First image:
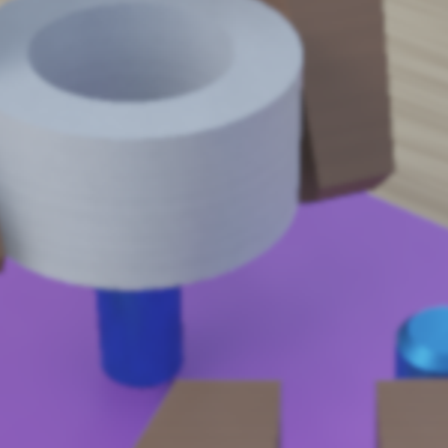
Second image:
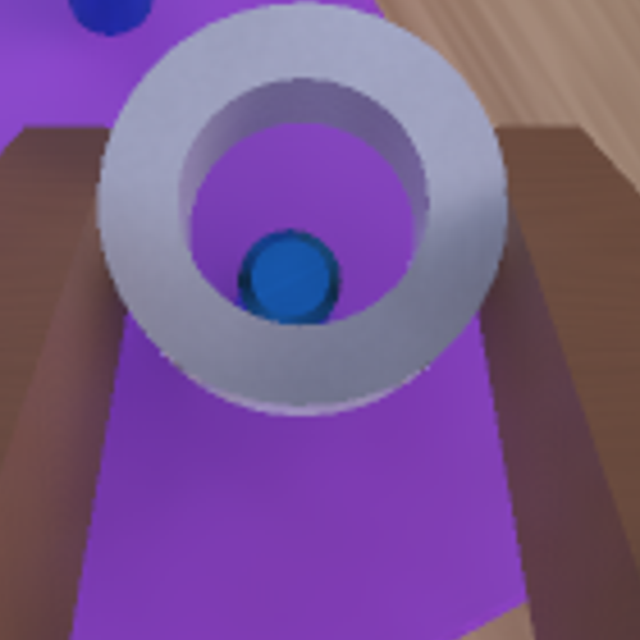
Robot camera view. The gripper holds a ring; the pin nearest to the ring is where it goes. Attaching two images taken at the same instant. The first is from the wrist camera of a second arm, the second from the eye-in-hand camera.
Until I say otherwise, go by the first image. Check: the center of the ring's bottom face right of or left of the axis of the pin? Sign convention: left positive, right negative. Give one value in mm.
-0.3
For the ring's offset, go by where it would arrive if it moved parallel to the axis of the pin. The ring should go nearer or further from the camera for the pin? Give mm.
Further, 3.2 mm.
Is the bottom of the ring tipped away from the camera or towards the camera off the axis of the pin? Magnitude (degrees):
3° towards
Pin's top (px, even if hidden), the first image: [131, 182]
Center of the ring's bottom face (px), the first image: [136, 197]
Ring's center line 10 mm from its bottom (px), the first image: [133, 88]
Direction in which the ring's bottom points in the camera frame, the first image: [-0.03, 0.82, 0.57]
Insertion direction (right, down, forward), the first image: [-0.01, 0.79, 0.61]
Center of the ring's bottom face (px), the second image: [301, 232]
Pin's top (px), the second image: [290, 278]
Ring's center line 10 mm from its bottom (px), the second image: [302, 209]
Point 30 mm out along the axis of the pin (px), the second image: [313, 187]
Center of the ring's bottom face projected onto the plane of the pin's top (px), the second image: [301, 234]
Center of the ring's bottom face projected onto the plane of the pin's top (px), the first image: [136, 205]
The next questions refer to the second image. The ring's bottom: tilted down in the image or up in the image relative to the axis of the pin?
Up
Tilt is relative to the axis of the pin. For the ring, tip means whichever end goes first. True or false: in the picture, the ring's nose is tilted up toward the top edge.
True
